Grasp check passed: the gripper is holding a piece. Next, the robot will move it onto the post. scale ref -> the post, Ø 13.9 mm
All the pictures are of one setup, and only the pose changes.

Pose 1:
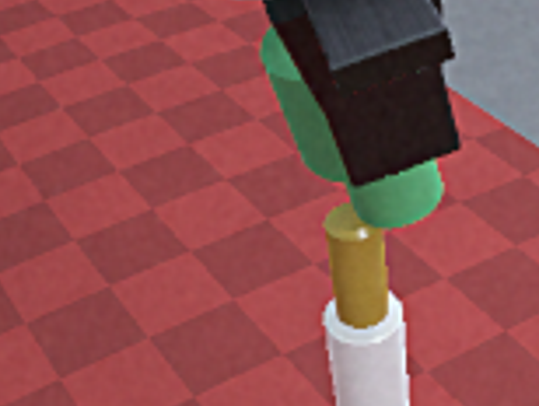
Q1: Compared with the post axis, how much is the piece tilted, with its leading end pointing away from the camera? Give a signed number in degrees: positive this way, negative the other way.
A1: 2
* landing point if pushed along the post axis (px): (398, 205)
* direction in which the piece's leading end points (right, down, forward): [0.22, 0.58, 0.78]

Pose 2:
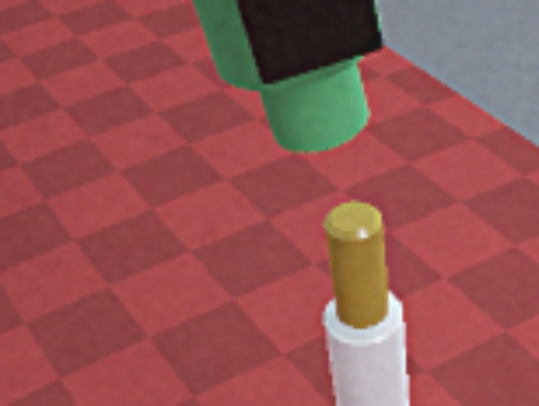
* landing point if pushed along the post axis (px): (332, 217)
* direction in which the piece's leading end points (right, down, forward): [0.17, 0.63, 0.76]

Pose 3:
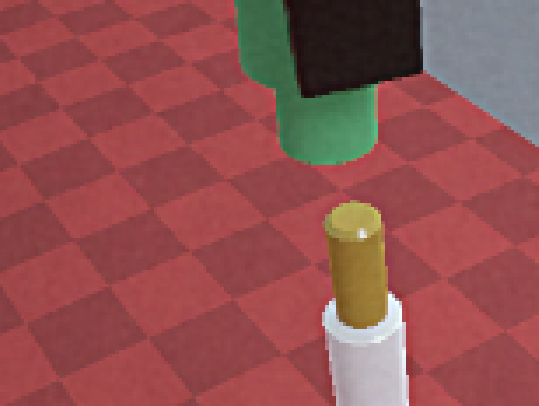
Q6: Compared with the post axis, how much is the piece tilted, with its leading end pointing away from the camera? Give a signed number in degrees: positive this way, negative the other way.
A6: -4
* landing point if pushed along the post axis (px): (337, 222)
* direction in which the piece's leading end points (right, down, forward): [-0.02, 0.69, 0.72]

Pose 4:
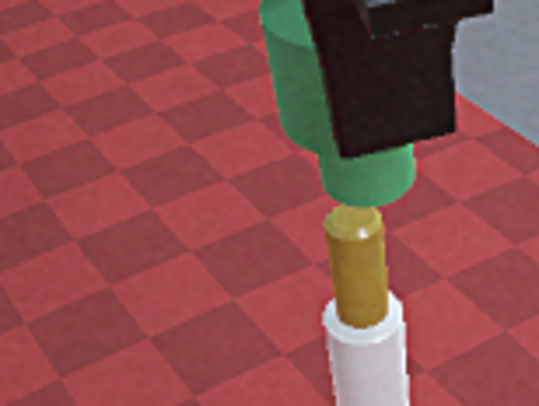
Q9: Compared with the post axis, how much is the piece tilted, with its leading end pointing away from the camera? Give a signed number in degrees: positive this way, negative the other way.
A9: 4
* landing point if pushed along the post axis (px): (371, 211)
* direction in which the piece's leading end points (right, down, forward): [0.05, 0.58, 0.82]

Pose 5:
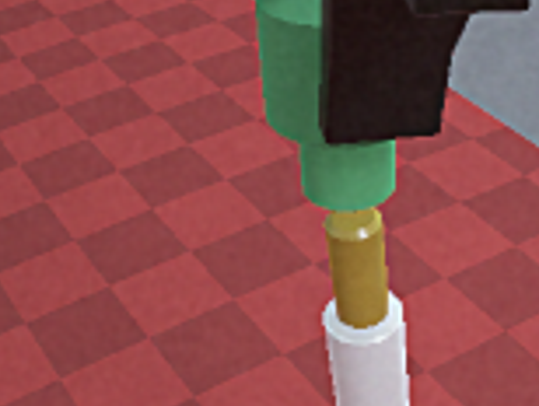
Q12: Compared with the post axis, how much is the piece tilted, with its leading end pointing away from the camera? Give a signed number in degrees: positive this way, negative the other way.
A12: -4
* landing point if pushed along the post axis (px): (352, 215)
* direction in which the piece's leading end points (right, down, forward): [-0.01, 0.70, 0.72]

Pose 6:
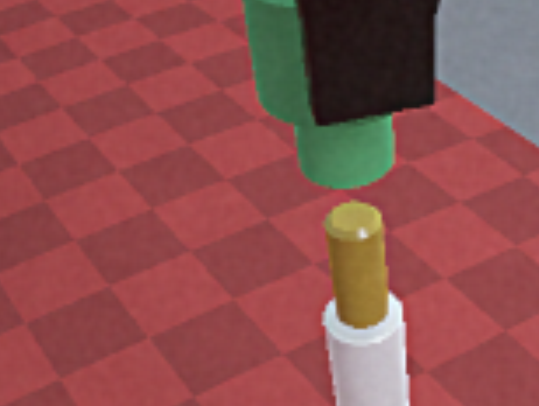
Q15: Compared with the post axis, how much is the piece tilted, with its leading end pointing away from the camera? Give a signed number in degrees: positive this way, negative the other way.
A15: 0
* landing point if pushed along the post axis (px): (352, 216)
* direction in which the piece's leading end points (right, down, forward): [0.03, 0.64, 0.77]

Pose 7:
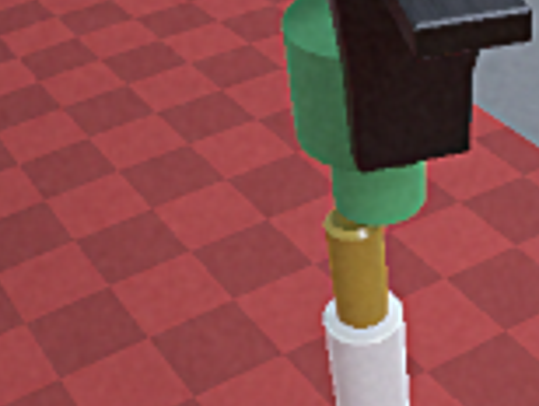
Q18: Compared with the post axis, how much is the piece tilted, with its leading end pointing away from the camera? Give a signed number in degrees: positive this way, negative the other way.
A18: 0
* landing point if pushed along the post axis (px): (380, 209)
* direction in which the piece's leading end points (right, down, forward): [0.02, 0.64, 0.77]

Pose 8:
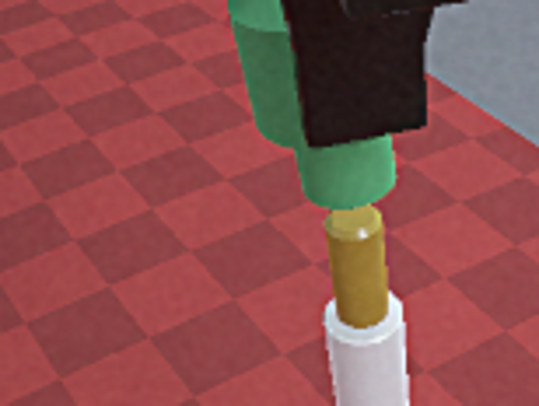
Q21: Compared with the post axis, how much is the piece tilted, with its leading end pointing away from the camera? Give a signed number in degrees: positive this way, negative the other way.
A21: -2
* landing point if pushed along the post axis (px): (353, 222)
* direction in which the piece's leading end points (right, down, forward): [0.10, 0.65, 0.75]
